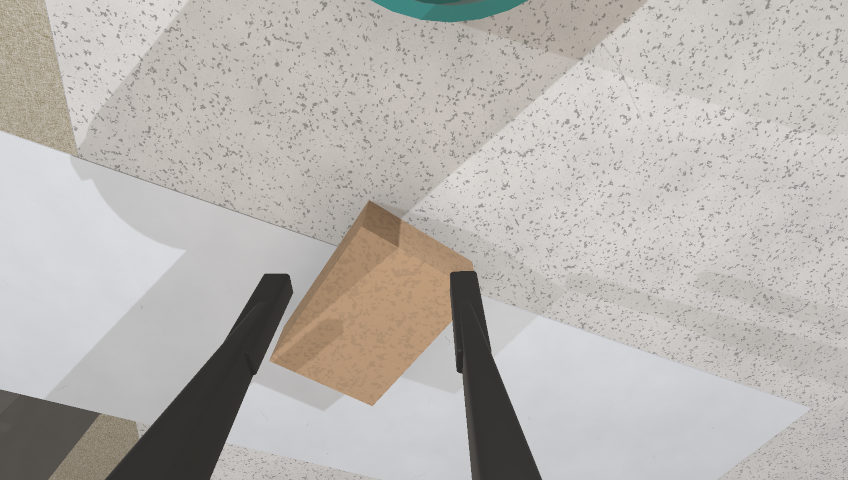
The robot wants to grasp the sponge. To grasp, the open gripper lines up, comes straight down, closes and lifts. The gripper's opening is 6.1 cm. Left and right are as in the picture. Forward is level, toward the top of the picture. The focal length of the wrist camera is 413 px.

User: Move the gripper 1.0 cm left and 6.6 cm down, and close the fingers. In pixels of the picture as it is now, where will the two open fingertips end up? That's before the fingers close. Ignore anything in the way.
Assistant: (309, 210) and (425, 208)

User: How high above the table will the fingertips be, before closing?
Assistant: 1.0 cm

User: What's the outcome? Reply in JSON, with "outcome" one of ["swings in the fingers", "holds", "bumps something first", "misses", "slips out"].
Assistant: {"outcome": "slips out"}
